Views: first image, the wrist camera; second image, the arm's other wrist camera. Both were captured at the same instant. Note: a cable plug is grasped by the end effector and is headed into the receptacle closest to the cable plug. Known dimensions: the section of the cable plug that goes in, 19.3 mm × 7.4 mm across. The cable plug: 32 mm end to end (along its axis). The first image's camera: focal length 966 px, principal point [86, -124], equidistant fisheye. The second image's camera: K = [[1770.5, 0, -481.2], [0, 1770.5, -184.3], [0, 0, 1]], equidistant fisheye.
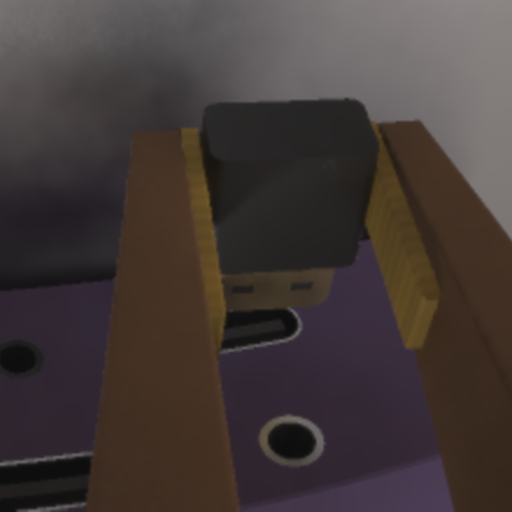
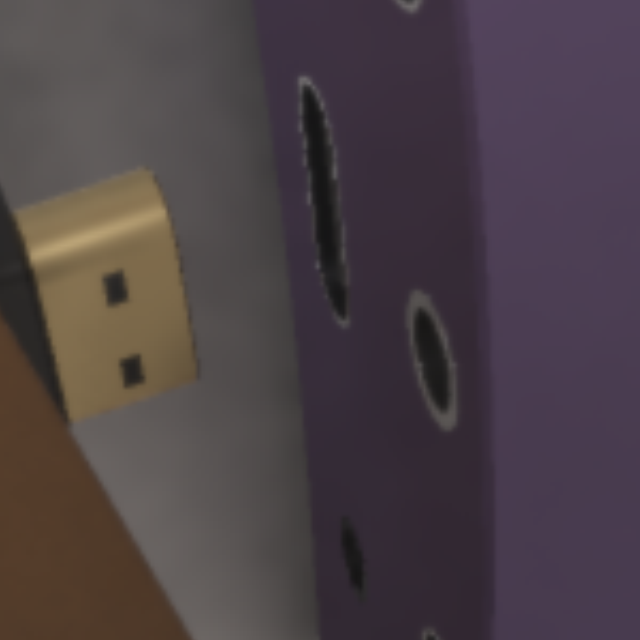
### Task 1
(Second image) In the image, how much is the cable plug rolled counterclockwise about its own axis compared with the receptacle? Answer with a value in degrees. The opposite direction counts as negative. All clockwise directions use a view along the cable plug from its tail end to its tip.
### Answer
-12
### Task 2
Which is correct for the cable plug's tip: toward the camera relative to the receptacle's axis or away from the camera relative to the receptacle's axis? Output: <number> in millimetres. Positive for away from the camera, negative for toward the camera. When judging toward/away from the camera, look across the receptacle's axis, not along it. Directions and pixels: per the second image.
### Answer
-4.2
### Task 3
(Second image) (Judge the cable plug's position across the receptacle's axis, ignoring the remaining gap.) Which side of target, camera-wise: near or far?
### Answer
Near.
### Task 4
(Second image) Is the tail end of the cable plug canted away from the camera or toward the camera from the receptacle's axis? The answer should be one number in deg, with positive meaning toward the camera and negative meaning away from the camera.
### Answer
0
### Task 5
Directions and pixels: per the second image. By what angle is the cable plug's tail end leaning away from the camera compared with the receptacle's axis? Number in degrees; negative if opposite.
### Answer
0
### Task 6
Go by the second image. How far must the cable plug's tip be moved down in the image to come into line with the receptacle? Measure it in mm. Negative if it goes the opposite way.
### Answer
-2.2
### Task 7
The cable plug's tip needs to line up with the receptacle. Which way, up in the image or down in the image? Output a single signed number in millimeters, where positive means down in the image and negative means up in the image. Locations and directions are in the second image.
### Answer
-2.2
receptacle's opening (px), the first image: [239, 328]
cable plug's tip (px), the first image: [264, 291]
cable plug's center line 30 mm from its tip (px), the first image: [289, 137]
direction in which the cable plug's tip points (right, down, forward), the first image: [0.00, 0.91, 0.41]
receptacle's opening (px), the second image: [325, 203]
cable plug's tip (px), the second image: [174, 276]
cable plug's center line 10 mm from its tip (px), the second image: [44, 320]
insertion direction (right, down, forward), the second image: [0.96, -0.24, -0.16]
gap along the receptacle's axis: 13.3 mm
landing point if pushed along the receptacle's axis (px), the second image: [344, 228]
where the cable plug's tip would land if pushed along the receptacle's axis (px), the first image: [250, 349]
